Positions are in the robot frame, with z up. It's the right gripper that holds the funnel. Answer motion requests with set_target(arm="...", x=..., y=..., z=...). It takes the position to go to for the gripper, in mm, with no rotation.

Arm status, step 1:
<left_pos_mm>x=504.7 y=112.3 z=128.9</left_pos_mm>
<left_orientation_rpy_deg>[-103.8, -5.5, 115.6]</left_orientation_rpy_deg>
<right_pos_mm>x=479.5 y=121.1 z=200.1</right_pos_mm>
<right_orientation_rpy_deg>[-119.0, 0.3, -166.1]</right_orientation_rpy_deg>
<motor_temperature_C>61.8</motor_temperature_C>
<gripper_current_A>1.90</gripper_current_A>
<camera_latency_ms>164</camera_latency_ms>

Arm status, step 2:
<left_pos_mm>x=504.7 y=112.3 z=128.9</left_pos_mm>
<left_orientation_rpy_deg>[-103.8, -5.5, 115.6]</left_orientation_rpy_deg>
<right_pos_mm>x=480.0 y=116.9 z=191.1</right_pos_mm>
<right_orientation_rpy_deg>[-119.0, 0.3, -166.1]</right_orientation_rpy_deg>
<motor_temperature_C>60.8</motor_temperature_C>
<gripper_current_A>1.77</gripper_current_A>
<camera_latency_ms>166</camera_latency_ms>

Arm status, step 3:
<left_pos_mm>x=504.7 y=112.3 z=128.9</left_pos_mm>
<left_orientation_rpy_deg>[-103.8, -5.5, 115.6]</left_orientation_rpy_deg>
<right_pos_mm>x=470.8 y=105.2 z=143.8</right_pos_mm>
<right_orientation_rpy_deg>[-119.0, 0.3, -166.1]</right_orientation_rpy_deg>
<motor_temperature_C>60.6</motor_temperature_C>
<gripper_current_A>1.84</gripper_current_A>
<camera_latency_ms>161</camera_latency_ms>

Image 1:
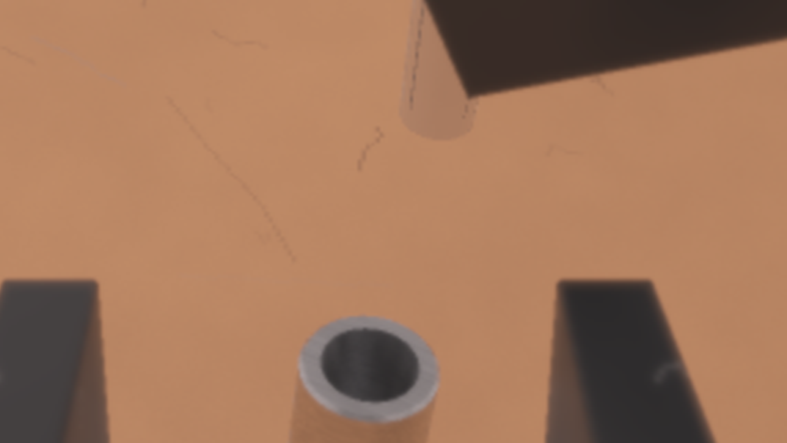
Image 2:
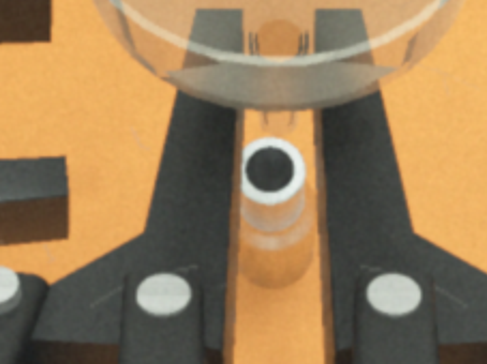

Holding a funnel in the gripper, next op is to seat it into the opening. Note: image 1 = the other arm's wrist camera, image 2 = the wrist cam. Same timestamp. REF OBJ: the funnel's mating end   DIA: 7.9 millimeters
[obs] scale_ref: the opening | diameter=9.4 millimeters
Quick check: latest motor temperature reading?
60.6 C

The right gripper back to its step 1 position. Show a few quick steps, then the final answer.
Now at x=470.8 y=105.2 z=143.8
Move by x=8.7 y=15.9 z=56.3
x: 470.8 + 8.7 = 479.5
y: 105.2 + 15.9 = 121.1
z: 143.8 + 56.3 = 200.1
So: set_target(arm="right", x=479.5, y=121.1, z=200.1)
